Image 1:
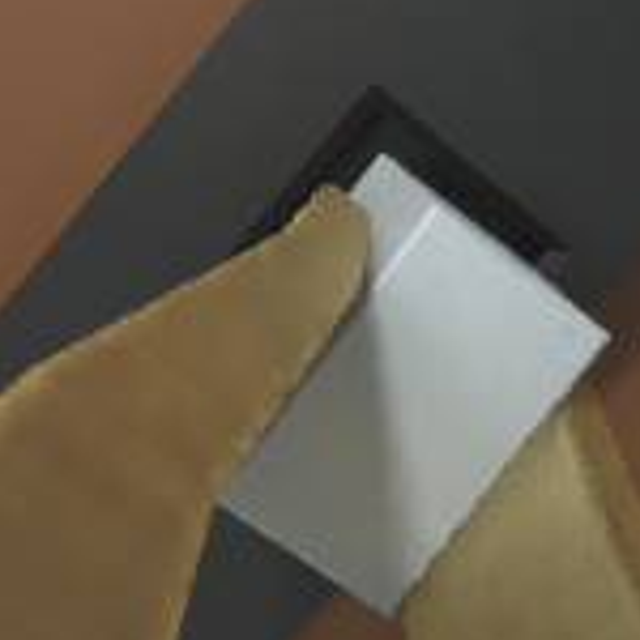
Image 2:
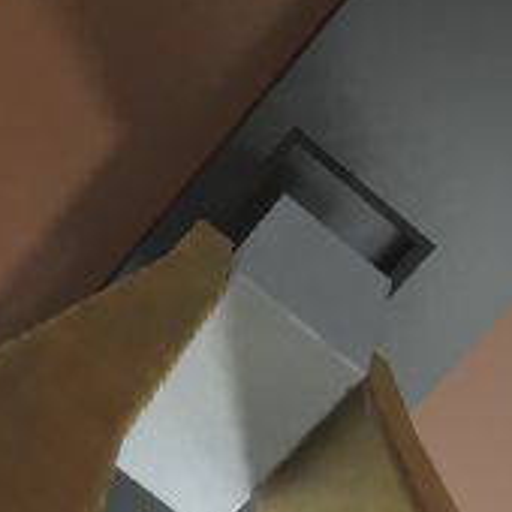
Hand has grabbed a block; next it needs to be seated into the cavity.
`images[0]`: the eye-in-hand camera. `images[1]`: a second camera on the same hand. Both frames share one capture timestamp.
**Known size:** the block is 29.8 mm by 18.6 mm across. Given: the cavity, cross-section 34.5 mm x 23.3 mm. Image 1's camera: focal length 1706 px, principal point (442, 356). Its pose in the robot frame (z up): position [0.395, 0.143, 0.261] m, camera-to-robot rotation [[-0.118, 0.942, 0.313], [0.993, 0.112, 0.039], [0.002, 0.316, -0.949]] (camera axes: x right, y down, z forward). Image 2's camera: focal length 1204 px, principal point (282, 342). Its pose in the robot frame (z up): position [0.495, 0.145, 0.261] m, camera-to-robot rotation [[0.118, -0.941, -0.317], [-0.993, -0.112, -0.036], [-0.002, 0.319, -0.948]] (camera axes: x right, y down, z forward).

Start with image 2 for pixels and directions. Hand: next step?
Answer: Tilt the block's tail end 10 deg right and 4 deg towards the camera, pivoting on its leading end. Then push it straight in.
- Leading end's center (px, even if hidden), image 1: (362, 328)
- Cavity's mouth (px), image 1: (356, 306)
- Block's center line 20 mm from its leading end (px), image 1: (391, 380)
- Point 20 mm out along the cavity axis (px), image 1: (346, 367)
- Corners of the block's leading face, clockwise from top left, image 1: (381, 159), (519, 265), (344, 489), (204, 392)
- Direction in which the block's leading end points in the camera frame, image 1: [-0.17, -0.24, 0.95]
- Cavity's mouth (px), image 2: (280, 284)
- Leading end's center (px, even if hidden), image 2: (271, 312)
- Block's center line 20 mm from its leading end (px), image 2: (242, 370)
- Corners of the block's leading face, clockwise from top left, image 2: (286, 197), (385, 280), (258, 418), (163, 343)
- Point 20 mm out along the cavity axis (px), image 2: (279, 326)
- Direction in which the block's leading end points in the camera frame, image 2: [0.17, -0.38, 0.91]
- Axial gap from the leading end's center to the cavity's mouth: 10.7 mm
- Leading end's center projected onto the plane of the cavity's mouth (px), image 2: (272, 291)
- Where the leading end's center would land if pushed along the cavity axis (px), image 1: (367, 297)

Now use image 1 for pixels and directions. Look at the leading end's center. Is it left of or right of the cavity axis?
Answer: Right
